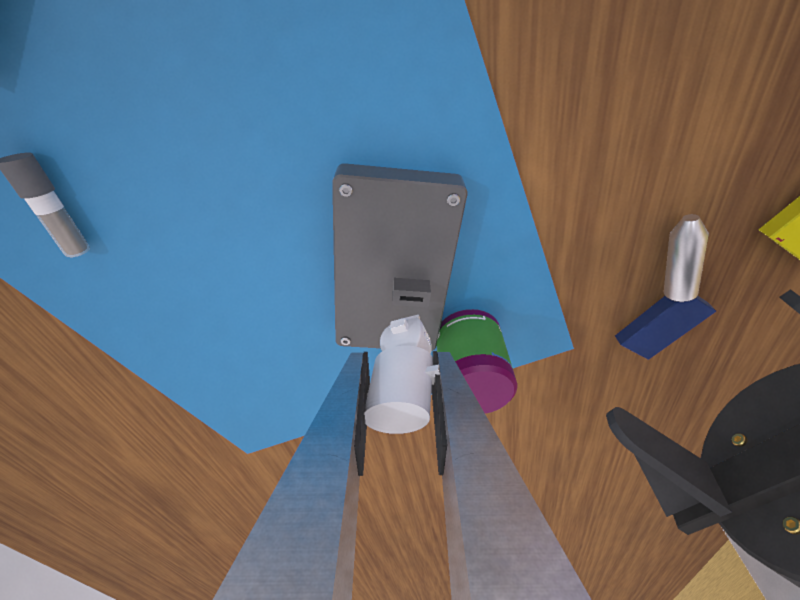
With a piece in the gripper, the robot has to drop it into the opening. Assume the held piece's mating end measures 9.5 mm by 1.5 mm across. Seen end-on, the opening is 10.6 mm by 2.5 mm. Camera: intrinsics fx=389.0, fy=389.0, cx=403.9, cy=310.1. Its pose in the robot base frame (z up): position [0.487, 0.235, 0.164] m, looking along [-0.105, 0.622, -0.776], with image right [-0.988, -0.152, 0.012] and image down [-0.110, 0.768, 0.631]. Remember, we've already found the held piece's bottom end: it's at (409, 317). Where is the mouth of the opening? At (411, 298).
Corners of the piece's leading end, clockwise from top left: (399, 319), (418, 314), (419, 316), (400, 321)
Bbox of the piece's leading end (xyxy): [399, 314, 419, 321]
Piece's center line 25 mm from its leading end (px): (403, 359)
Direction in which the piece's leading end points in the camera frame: [0.10, -0.65, 0.75]
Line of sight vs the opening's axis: 37 degrees
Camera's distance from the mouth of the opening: 17.6 cm
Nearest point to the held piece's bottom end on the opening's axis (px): (411, 309)
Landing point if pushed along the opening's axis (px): (409, 307)
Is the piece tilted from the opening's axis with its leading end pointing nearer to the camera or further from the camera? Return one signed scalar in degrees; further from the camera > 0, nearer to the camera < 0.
-1
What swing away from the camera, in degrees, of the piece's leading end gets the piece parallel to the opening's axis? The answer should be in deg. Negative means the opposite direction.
1
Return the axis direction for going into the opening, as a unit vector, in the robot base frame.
[0.00, 0.00, -1.00]
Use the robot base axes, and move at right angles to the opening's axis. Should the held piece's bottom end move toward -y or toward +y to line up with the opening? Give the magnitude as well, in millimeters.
5 mm -y
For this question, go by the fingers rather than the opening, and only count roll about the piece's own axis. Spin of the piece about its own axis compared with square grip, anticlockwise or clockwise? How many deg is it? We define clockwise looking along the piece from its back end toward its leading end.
23 degrees anticlockwise
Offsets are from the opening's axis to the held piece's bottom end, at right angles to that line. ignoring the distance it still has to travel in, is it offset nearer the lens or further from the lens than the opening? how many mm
further from the lens, 5 mm
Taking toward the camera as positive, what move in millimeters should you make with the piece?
5 mm
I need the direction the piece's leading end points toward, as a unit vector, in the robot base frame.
[-0.11, -0.04, -0.99]
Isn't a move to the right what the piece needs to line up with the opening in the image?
Yes
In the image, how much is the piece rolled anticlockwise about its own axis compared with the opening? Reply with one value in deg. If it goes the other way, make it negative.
28
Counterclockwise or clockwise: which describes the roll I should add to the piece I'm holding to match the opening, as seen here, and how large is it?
Clockwise, 28°.
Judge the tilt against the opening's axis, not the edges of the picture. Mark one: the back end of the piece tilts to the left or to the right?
left
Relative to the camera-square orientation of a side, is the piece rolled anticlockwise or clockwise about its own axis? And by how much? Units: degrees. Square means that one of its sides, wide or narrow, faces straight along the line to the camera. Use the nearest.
28 degrees anticlockwise
